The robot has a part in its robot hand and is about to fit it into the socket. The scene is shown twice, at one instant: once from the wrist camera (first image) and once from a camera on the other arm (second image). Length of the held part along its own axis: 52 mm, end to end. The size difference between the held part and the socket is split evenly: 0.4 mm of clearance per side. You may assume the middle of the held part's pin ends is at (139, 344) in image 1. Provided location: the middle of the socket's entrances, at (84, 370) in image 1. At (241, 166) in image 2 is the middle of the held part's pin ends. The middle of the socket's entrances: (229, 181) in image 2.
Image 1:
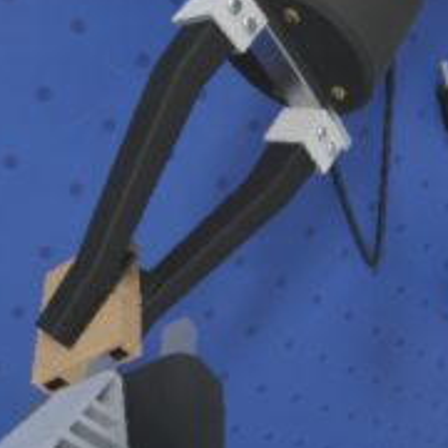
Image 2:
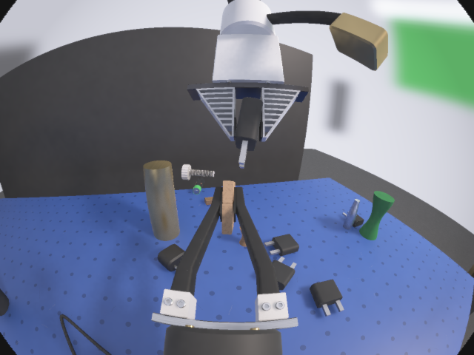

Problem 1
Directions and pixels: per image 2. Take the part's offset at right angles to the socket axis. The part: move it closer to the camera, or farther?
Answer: Farther
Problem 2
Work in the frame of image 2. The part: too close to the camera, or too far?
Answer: Too close
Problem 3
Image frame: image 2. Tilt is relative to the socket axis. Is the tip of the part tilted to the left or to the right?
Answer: The tip is tilted to the left.
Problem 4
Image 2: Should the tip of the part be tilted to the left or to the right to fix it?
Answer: The tip should be tilted to the right.
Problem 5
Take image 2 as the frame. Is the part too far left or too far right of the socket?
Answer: right
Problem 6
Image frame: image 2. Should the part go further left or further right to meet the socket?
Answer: left
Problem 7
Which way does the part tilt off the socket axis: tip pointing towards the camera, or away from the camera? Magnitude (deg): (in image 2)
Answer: towards, 1 deg
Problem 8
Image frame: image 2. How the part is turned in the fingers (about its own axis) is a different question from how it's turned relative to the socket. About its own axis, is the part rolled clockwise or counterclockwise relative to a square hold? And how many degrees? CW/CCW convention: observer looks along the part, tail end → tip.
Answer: 0 deg
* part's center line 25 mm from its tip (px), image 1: (128, 429)
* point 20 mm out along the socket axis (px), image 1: (80, 431)
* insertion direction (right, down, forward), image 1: [-0.01, -0.73, 0.68]
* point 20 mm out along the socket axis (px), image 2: (230, 160)
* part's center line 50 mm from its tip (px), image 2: (251, 110)
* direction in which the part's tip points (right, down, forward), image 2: [-0.18, 0.98, -0.07]
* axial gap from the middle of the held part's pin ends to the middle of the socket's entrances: 12.0 mm
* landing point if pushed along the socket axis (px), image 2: (240, 180)
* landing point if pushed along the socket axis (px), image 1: (139, 307)
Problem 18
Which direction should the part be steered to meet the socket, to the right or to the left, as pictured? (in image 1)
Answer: It should be steered to the left.
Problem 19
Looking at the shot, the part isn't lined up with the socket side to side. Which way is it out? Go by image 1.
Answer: Right
